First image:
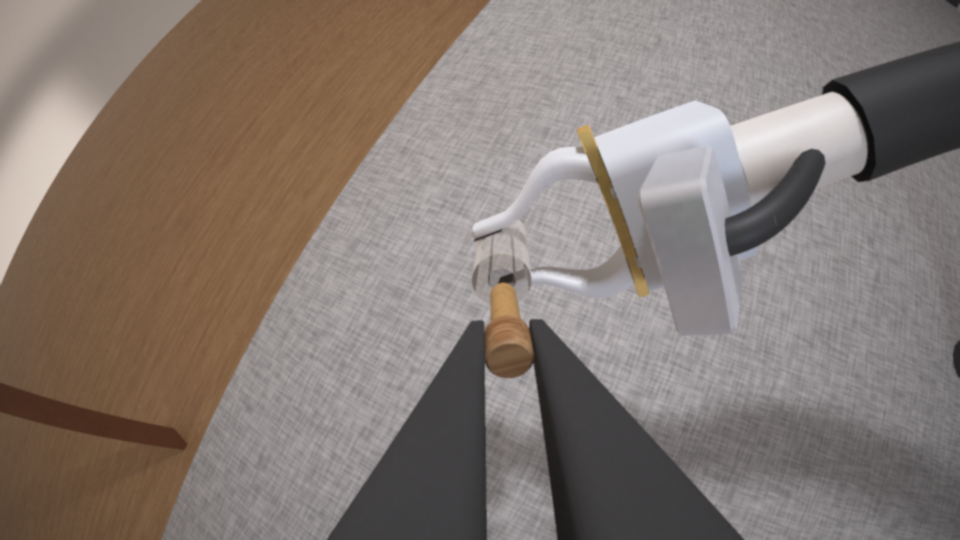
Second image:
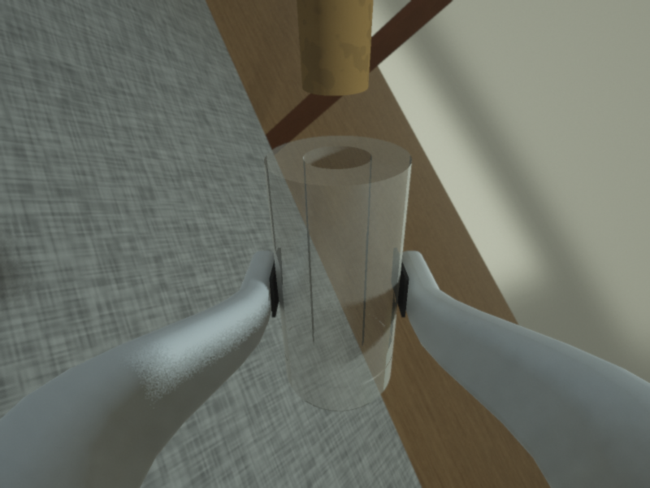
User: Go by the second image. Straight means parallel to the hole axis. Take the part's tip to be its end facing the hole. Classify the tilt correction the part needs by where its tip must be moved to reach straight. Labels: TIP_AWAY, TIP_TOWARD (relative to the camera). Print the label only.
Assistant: TIP_TOWARD
